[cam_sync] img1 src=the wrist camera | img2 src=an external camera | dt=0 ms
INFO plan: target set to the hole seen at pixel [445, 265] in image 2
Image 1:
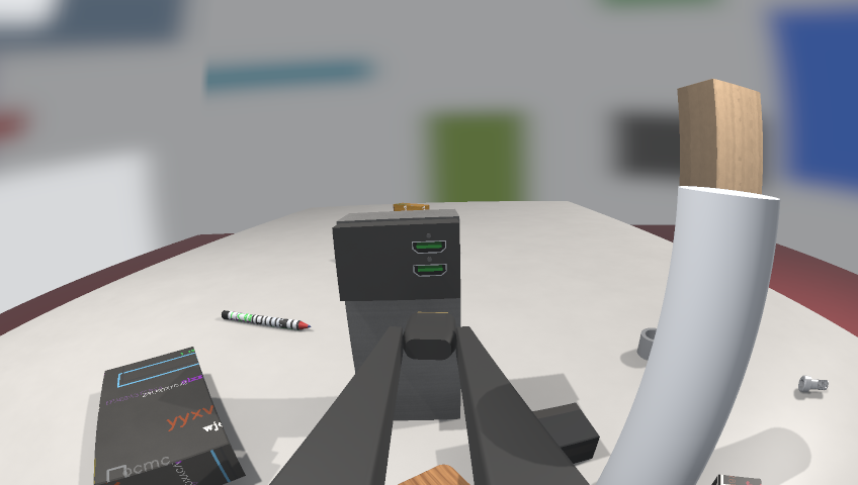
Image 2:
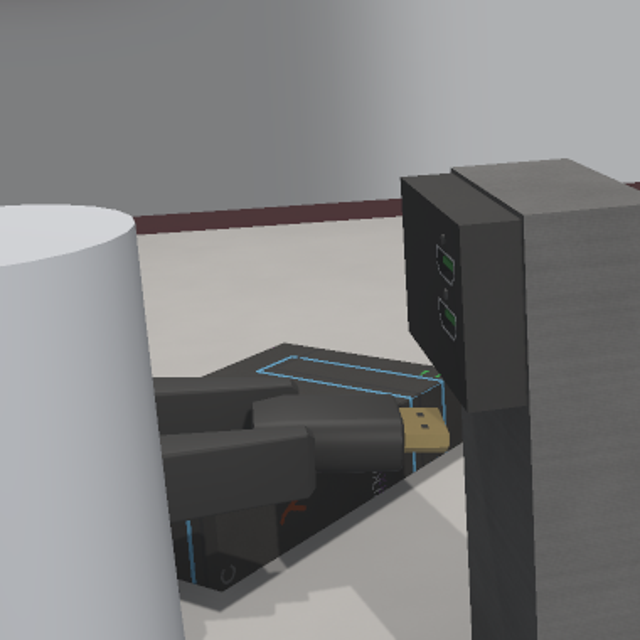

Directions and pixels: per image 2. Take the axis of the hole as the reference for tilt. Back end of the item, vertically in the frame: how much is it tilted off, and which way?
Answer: 6°, up

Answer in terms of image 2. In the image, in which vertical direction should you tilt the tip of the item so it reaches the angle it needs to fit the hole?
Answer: Up

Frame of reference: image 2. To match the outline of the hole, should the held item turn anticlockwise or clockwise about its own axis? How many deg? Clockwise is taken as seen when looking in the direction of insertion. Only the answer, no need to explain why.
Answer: 2° anticlockwise

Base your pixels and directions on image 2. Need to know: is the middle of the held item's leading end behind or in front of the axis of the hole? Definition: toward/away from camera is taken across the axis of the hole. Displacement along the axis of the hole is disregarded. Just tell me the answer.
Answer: behind

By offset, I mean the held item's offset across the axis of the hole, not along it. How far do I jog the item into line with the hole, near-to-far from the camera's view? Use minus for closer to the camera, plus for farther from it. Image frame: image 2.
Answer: -9 mm

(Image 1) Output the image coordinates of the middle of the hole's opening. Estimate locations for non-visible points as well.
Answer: (429, 247)

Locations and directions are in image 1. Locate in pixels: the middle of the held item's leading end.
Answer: (432, 316)

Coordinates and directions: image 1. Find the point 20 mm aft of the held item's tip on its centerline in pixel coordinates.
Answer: (430, 332)

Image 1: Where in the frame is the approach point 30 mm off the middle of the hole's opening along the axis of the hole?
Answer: (429, 267)

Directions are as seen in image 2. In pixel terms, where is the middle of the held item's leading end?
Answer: (443, 431)

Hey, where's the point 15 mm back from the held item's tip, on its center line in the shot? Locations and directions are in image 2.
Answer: (366, 432)

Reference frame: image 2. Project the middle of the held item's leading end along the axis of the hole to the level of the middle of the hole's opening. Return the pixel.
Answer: (453, 429)

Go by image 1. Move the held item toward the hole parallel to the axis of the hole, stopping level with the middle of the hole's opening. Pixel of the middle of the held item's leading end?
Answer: (432, 314)

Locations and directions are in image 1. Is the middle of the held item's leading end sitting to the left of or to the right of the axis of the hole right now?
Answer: right

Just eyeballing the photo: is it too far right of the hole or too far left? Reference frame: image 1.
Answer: It's too far right.
